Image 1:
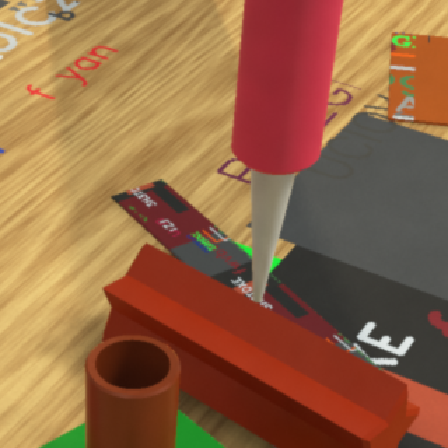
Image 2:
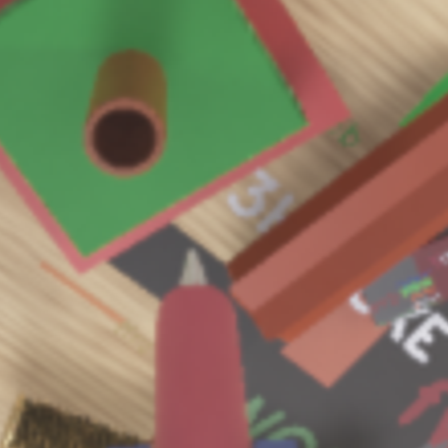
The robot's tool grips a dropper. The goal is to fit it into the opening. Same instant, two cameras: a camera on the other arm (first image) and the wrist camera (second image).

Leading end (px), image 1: [257, 299]
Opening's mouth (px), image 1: [132, 364]
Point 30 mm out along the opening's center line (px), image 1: [137, 194]
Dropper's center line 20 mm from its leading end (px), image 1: [270, 191]
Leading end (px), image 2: [192, 254]
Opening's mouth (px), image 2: [124, 138]
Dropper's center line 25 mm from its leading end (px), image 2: [195, 314]
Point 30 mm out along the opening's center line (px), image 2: [117, 197]
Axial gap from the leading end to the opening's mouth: 1.3 mm
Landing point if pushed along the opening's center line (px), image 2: [192, 251]
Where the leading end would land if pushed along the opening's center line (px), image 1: [256, 306]
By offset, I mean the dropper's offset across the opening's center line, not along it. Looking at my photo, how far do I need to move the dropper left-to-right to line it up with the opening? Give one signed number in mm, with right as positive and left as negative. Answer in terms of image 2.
-12.5 mm
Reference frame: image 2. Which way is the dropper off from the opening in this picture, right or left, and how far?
Right, 12.5 mm
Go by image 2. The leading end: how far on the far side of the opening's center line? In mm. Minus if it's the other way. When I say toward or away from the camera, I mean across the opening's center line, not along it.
21.4
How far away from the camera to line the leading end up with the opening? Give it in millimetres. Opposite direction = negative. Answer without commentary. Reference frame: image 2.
-21.4
